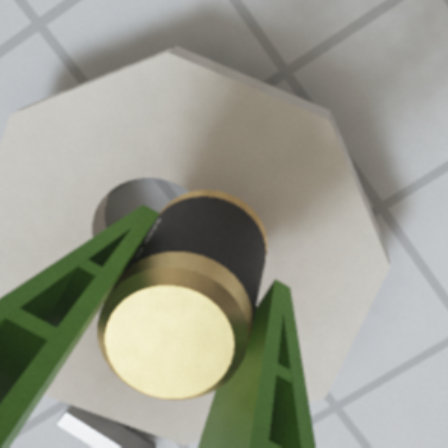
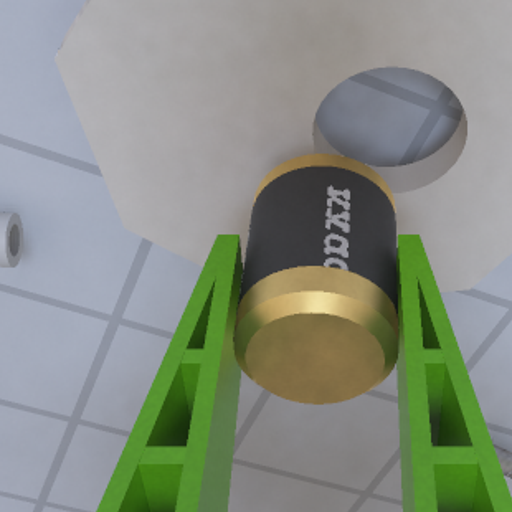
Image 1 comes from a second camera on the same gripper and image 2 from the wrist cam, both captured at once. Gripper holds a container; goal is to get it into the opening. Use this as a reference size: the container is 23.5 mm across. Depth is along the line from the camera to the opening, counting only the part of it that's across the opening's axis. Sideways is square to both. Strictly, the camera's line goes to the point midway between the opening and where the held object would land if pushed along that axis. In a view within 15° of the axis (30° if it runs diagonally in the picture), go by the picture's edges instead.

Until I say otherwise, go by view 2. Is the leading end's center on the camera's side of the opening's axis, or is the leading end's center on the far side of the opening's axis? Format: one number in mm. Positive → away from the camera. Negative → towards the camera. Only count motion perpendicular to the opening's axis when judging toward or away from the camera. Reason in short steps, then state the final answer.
View 2: leading end at (324, 202), opening at (389, 133)
View 1: leading end at (210, 239), opening at (152, 234)
Let g be the gap along the axis, d the offset away from view 2's camera, and s the offset to the right in view 2
s ≈ -10.9 mm
In view 2 it looks 10.8 mm out along the axis: 0.58 g + 0.81 d + 0.05 s = 10.8
In view 1 it looks -4.8 mm out along the axis: 0.5 g - 0.87 d + 0.03 s = -4.8
Solving: g = 6.9 mm, d = 9.1 mm
So: +9.1
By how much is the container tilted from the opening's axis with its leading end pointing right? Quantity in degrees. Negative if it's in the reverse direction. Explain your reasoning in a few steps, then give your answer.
Leading end at (324, 202)
30 mm back along its center line: (316, 336)
If it were straight, that would be at (320, 336)
The difference has a component of 4.1 px left
At about 6.97 px/mm, that's 4.1 / 6.97 = 0.6 mm
Its tail end leans asin(0.6 / 30) = 1° that way, so its leading end points right
So: +1
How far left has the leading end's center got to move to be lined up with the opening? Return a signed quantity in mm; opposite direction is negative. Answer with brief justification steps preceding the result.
Leading end at (324, 202), opening at (389, 133)
Gap along the axis ≈ 6.8 mm
Pushed straight in, it lands at (325, 177)
Its miss has a component of 64.6 px left
Scale that way ≈ 5.91 px/mm
Offset = 64.6 / 5.91 = 10.9 mm
So: -10.9
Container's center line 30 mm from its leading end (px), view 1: (176, 326)
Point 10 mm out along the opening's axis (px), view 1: (137, 256)
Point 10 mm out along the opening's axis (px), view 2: (391, 170)
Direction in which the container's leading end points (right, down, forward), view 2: [0.02, -0.66, 0.75]
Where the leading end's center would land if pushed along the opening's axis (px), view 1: (217, 225)
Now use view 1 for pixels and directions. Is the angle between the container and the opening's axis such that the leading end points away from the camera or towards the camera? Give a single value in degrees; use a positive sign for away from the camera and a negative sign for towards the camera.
0
